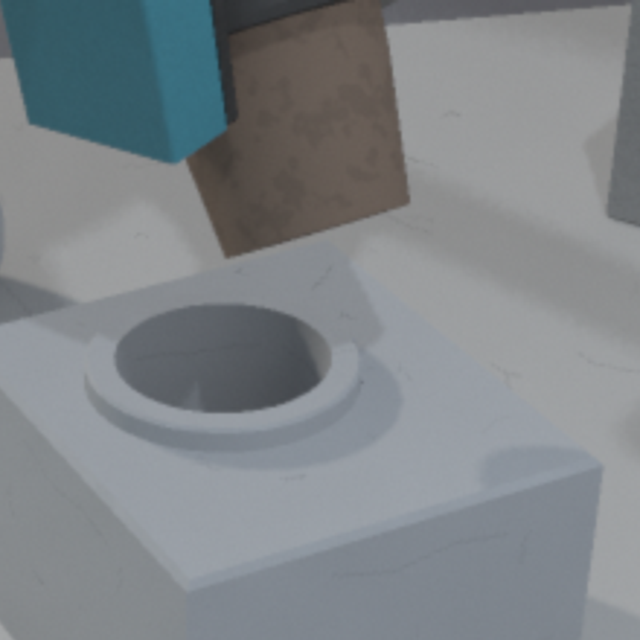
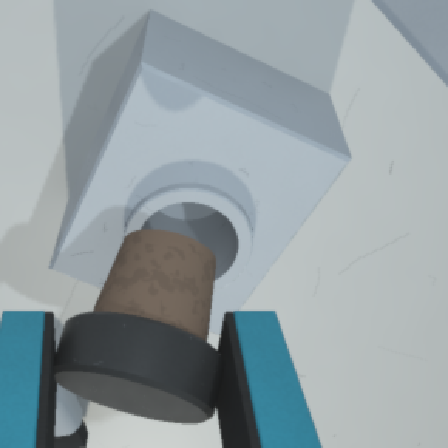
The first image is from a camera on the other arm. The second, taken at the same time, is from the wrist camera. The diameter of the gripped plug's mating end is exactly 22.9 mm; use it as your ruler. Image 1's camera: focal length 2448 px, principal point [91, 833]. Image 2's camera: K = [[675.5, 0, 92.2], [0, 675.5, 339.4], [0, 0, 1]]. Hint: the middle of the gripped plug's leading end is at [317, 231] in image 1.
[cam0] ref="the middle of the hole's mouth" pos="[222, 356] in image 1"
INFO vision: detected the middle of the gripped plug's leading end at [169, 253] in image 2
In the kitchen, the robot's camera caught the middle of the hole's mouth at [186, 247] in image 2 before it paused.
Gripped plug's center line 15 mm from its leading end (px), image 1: [278, 82]
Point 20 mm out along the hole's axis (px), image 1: [225, 180]
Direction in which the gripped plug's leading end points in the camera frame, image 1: [0.28, 0.94, 0.19]
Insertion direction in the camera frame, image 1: [0.02, 0.76, 0.65]
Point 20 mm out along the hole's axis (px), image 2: [185, 301]
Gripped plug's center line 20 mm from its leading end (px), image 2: [144, 344]
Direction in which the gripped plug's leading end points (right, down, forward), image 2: [0.27, -0.92, 0.27]
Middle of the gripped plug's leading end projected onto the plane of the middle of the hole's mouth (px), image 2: [171, 212]
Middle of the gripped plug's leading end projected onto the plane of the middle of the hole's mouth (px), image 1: [312, 368]
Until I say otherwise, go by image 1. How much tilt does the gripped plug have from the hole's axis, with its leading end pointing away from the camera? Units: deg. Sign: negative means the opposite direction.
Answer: -28.1
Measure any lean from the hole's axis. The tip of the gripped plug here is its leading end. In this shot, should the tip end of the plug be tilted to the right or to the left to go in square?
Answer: It should be tilted to the left.
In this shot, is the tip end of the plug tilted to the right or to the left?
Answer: It's tilted to the right.
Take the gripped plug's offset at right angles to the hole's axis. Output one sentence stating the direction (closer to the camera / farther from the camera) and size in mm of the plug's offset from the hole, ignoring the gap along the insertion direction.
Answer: The plug is 2.2 mm closer to the camera.
